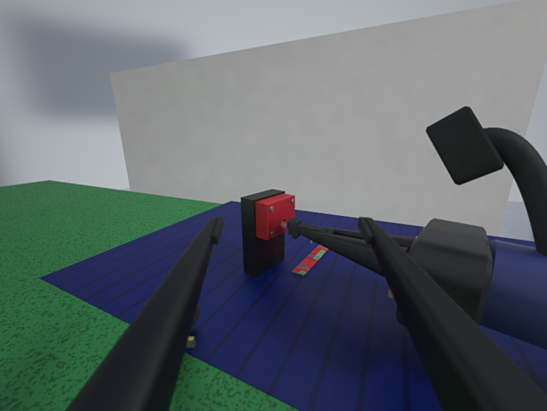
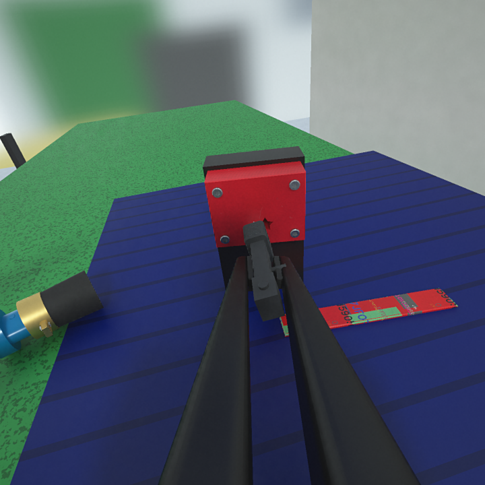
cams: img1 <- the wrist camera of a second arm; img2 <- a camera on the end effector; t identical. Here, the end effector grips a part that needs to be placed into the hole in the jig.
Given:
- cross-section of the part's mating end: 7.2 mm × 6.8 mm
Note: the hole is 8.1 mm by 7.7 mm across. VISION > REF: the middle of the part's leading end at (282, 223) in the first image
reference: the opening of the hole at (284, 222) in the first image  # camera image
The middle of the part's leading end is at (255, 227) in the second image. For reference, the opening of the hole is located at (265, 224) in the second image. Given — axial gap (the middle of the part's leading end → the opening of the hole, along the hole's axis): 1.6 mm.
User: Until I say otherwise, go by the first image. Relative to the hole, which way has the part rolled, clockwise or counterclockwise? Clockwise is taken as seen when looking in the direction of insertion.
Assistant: Counterclockwise
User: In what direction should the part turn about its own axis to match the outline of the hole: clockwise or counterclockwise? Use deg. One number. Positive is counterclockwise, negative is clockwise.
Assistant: -12
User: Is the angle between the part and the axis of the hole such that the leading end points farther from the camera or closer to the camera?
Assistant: Closer
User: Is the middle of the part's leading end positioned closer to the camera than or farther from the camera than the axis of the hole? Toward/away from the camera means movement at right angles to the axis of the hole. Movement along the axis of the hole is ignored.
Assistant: Closer
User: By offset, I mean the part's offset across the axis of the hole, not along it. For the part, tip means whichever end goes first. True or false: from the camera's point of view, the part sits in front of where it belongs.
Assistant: True
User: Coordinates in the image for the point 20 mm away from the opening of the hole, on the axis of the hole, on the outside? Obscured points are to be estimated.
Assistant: (299, 226)
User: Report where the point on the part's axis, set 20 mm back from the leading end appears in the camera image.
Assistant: (298, 228)
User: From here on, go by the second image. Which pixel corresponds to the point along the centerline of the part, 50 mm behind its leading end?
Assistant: (267, 295)
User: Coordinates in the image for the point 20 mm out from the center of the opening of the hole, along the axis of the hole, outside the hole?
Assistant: (268, 246)
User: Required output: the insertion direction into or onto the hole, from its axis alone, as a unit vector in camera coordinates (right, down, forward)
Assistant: [0.00, -0.55, 0.84]
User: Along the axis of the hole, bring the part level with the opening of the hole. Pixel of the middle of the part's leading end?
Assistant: (255, 225)
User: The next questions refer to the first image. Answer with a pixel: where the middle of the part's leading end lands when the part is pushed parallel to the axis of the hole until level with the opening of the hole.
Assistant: (281, 223)
